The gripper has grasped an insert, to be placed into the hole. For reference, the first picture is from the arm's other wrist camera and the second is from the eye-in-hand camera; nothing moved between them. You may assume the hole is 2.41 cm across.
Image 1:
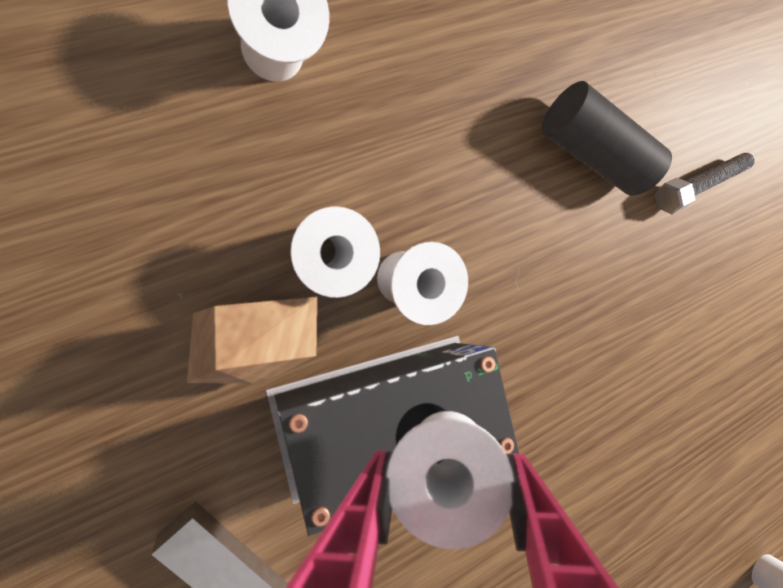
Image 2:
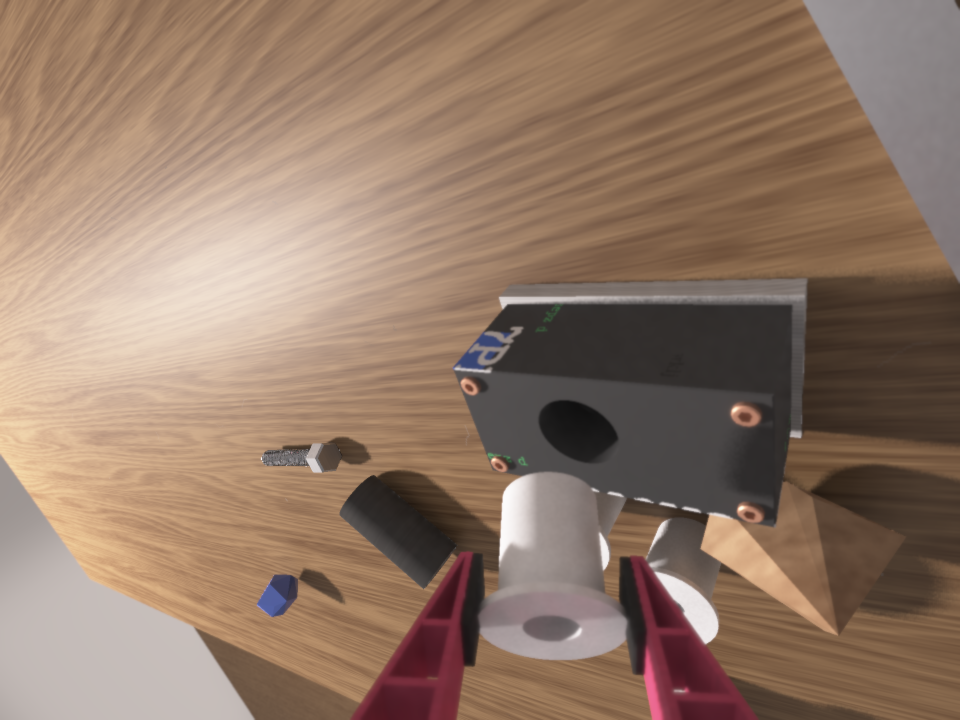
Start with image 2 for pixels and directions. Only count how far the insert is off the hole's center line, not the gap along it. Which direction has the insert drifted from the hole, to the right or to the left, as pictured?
It has drifted to the right.
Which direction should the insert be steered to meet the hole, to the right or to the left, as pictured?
It should be steered to the left.
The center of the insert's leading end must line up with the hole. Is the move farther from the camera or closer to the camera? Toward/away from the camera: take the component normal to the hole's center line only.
Closer
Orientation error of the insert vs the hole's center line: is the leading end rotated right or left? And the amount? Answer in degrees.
Left, 23.2°
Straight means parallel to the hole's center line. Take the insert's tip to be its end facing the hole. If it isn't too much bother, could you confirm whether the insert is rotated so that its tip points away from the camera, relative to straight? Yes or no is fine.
Yes
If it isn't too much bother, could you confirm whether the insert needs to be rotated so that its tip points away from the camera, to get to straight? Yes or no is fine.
No
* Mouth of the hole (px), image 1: (426, 435)
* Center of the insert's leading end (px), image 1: (448, 448)
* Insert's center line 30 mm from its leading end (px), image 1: (449, 480)
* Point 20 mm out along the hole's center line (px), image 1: (448, 450)
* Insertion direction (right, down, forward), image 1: [-0.29, 0.06, 0.95]
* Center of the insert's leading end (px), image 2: (549, 501)
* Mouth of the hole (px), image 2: (577, 432)
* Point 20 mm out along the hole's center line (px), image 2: (549, 484)
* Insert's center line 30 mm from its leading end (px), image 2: (551, 619)
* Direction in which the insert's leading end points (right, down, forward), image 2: [0.08, -0.64, 0.76]
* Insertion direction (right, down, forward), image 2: [0.48, -0.59, 0.65]
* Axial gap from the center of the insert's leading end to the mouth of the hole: 23.7 mm
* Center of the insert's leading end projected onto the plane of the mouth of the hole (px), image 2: (582, 438)
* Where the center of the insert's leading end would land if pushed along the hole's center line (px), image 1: (422, 431)
